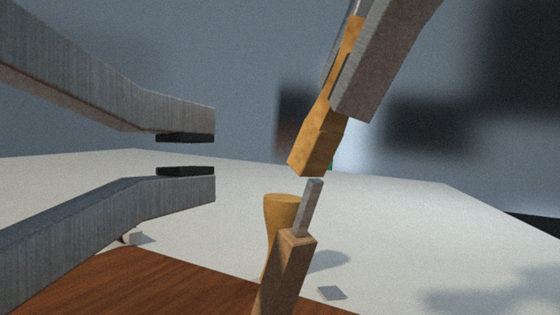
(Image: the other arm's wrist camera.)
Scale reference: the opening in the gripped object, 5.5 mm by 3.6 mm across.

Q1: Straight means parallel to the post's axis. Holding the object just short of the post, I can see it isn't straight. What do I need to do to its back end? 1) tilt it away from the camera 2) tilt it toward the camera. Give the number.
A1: 1

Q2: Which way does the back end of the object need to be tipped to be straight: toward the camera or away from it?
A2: The back end needs to be tipped away from the camera.

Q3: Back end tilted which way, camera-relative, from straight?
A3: Toward the camera.

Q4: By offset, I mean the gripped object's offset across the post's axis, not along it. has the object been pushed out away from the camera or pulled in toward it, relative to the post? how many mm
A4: pulled in toward the camera, 4 mm

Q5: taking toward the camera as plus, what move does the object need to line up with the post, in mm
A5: -4 mm

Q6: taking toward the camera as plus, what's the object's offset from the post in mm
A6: +4 mm

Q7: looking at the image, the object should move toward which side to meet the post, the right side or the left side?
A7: the right side

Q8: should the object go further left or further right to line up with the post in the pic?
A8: further right

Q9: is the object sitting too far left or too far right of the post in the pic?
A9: too far left

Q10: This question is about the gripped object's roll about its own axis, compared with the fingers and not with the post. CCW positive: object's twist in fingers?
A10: +29°

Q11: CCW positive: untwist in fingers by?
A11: -29°

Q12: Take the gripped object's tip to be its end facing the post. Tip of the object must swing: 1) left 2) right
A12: 2

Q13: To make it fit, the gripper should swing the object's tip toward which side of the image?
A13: Right

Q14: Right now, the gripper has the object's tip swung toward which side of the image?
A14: Left
